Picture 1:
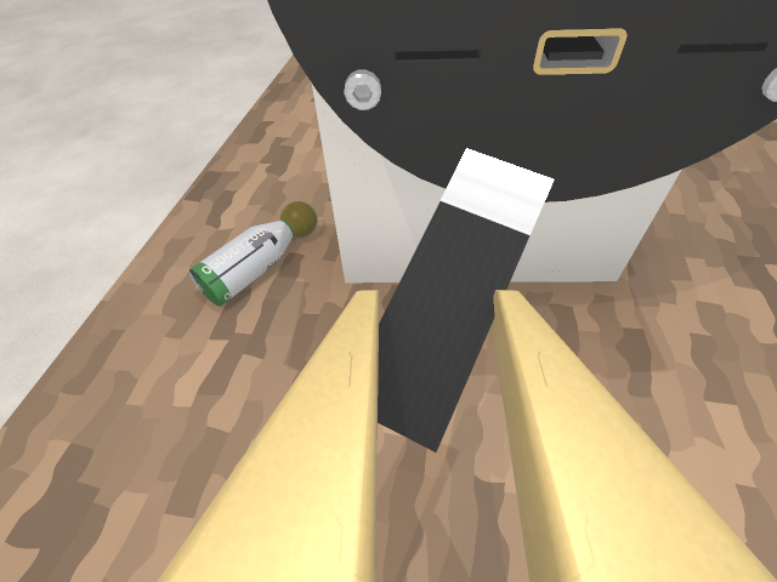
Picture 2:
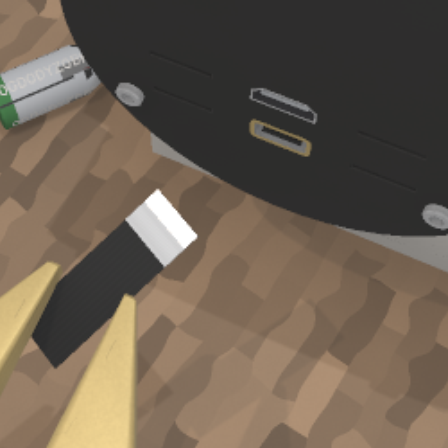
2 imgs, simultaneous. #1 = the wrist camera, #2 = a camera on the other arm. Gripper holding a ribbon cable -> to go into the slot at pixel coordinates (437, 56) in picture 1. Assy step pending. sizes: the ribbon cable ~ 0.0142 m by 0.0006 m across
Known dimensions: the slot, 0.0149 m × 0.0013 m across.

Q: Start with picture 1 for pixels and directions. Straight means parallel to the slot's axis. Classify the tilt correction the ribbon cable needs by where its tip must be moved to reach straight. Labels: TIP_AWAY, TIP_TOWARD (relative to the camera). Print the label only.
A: TIP_AWAY
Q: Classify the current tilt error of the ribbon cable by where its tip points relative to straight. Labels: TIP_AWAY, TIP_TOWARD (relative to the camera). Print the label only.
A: TIP_TOWARD
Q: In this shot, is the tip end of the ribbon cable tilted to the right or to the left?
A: It's tilted to the right.
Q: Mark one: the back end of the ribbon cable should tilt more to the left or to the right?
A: right
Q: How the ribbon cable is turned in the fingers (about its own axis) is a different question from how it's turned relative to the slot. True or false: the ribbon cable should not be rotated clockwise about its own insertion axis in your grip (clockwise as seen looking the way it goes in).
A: False
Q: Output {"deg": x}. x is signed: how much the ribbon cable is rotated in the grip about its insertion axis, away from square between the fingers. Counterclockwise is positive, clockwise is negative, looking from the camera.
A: {"deg": 5}
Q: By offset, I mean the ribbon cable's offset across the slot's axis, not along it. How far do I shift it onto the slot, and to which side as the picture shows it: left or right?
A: 8 mm to the left
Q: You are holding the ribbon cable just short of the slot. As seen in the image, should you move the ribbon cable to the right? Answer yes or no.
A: No
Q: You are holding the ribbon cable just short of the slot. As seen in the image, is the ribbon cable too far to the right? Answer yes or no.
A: Yes
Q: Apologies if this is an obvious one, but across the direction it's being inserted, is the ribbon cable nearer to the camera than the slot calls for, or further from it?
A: further
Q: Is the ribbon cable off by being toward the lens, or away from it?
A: Away from the lens, 9 mm.
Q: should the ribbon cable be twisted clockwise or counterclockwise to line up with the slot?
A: counterclockwise
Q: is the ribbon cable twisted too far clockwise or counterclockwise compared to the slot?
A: clockwise
